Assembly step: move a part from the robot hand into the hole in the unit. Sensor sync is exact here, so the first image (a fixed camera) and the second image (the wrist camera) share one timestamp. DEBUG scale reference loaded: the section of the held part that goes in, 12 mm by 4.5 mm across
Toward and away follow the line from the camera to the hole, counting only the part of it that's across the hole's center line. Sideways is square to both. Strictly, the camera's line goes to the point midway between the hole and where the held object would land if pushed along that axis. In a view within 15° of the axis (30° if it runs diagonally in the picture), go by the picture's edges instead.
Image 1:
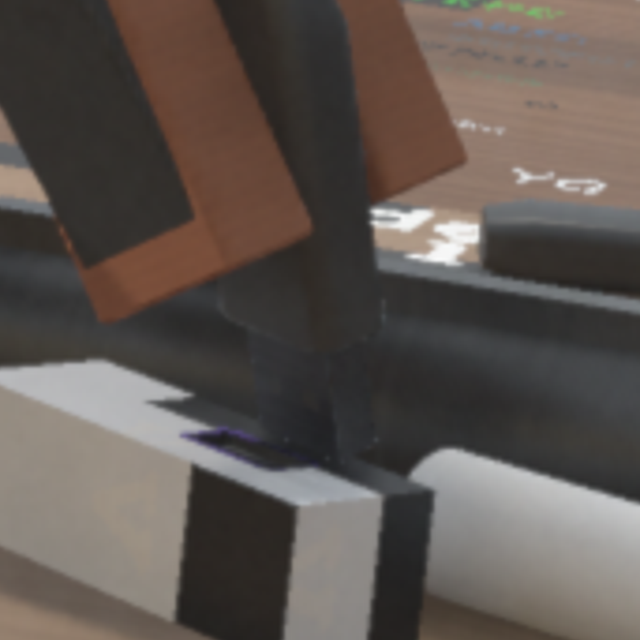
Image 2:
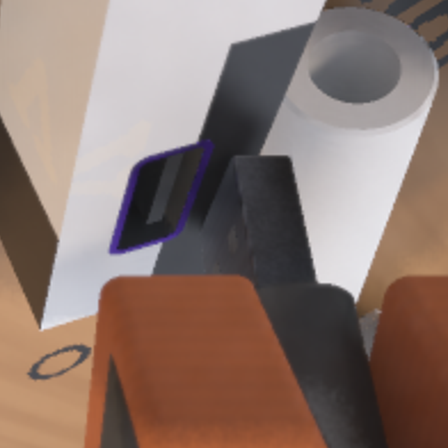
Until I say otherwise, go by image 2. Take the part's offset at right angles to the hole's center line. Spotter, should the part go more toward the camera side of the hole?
Yes
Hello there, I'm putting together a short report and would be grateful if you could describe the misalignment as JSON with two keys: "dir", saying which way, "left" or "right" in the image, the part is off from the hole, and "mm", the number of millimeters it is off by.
{"dir": "right", "mm": 5.8}
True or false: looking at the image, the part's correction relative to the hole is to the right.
False
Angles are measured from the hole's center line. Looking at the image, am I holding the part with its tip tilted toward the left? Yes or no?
No
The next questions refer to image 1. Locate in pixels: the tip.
x=318, y=437
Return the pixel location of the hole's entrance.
x=249, y=450
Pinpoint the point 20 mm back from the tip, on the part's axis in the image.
x=292, y=242
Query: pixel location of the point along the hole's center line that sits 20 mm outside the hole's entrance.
x=272, y=237
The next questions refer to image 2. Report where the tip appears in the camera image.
x=242, y=195
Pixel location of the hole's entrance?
x=158, y=200
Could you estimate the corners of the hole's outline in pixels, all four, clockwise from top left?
x=140, y=163, x=206, y=144, x=174, y=234, x=115, y=251
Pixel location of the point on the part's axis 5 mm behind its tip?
x=252, y=250
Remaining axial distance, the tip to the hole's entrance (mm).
0.9 mm
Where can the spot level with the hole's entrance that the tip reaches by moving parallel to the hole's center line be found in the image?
x=237, y=186
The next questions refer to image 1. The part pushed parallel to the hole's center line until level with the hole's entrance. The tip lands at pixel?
x=317, y=447
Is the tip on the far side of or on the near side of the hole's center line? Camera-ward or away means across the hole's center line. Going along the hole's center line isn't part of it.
far side
